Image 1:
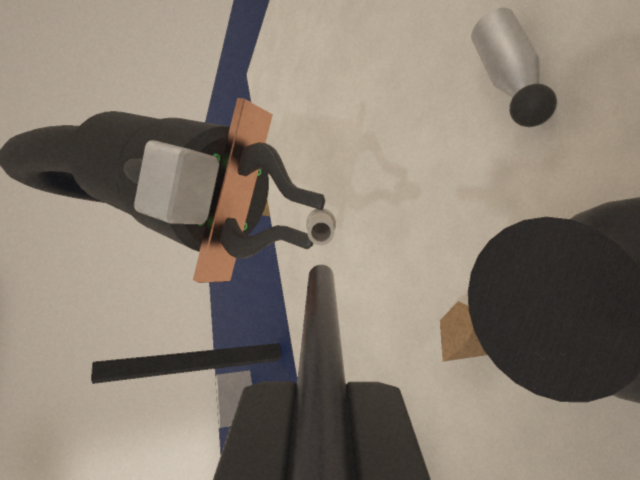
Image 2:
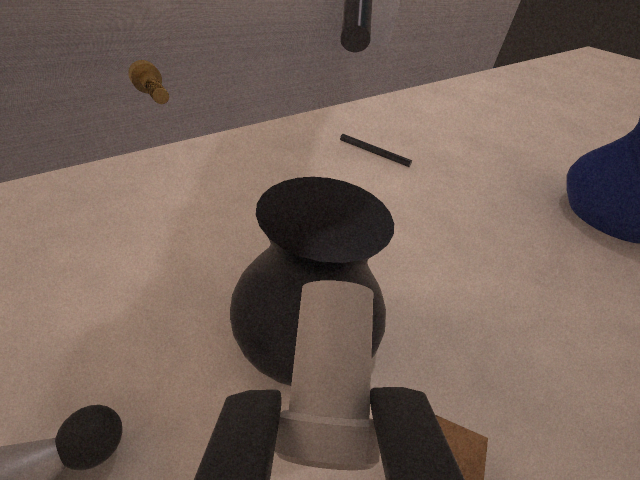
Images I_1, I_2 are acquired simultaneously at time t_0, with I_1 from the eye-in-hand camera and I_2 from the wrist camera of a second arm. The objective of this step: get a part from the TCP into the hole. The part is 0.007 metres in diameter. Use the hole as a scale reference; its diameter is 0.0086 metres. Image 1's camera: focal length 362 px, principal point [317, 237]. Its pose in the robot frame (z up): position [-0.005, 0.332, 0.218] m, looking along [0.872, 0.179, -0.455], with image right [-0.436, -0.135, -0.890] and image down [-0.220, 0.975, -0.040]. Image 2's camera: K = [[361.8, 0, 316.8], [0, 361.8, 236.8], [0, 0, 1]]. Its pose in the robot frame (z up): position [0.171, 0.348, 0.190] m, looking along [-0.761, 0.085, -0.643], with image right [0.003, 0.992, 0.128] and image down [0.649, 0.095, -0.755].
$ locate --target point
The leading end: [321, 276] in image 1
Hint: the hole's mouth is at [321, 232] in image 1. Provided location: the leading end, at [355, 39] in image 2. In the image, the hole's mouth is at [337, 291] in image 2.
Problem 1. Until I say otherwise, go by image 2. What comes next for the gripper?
It's lined up and straight, so slide it straight in.
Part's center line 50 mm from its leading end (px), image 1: [321, 394]
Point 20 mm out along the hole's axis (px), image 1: [321, 242]
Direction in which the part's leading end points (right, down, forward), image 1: [0.01, -0.22, 0.98]
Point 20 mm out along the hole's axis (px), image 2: [344, 187]
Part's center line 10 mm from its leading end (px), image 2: [357, 10]
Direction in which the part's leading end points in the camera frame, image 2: [-0.09, 0.91, -0.40]
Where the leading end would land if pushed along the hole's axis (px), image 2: [337, 291]
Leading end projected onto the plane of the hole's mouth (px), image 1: [321, 232]
